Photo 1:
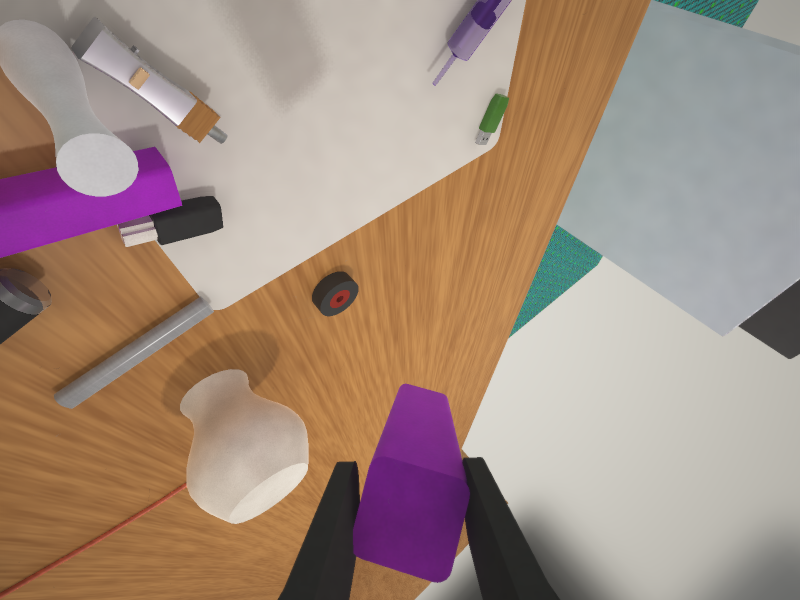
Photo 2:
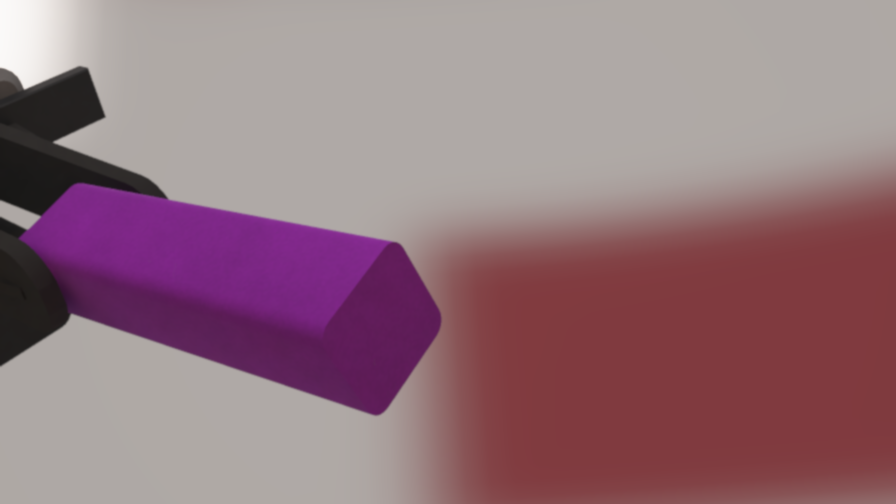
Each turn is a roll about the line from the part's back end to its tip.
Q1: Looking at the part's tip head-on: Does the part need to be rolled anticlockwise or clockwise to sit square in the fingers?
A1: clockwise
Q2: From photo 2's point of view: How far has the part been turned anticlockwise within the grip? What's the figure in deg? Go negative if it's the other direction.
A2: 17
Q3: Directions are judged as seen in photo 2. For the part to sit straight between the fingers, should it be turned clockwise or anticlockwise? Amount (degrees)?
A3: clockwise, 17°
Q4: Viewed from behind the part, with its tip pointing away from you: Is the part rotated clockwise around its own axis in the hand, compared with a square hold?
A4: yes
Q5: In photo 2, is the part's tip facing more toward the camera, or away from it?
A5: toward
